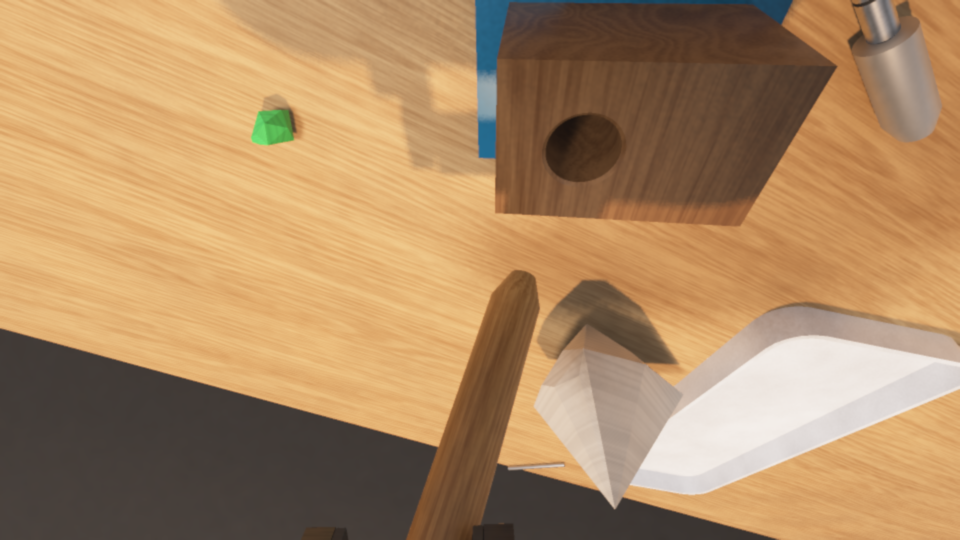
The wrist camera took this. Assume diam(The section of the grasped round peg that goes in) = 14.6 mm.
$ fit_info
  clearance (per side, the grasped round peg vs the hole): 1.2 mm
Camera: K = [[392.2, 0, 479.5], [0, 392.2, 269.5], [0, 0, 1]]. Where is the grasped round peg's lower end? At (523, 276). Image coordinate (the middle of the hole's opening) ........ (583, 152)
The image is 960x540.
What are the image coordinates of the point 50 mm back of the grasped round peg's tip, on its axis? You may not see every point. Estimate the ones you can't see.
(468, 451)
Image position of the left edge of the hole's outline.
(545, 155)
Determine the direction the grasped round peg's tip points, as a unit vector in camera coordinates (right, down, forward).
[0.31, -0.84, 0.45]
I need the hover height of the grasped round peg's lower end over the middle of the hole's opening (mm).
4 mm
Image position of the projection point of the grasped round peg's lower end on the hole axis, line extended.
(584, 161)
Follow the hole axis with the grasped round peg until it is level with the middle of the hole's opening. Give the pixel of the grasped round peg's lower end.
(523, 268)
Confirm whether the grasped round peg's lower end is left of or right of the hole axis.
left
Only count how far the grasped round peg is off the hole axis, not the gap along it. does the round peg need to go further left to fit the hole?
no
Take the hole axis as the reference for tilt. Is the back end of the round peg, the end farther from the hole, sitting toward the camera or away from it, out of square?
Away from it
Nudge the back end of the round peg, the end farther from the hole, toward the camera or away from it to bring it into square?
Toward the camera
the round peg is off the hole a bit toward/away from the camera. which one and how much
away, 38 mm
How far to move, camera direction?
38 mm toward the camera.
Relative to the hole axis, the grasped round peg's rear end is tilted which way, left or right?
left
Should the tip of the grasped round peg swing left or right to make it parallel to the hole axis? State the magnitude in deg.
left, 14°
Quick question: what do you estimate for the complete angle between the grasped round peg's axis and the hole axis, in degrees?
19°
